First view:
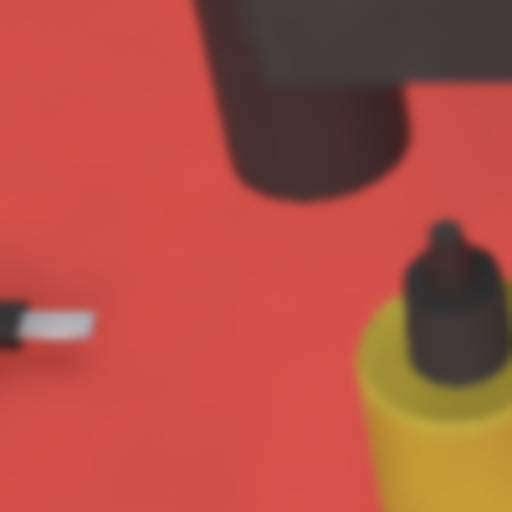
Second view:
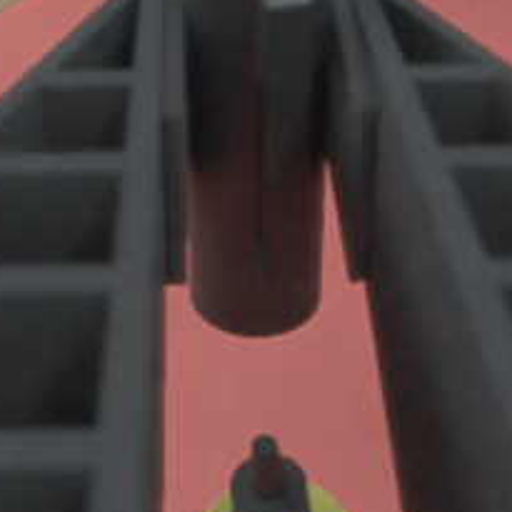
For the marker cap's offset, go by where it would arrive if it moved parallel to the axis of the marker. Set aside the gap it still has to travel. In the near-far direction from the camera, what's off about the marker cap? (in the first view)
It's too near the camera.

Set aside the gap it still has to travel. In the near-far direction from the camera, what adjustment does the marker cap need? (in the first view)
Move it farther from the camera.

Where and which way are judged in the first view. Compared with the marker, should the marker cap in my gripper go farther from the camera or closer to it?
It should go farther from the camera.

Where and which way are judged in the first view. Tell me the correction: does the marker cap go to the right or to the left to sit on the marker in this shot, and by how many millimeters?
To the right, 7.6 millimeters

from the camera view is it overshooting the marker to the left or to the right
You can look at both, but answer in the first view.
to the left

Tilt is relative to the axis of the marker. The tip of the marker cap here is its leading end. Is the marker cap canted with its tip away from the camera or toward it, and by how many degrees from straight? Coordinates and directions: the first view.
Tip toward the camera, 5°
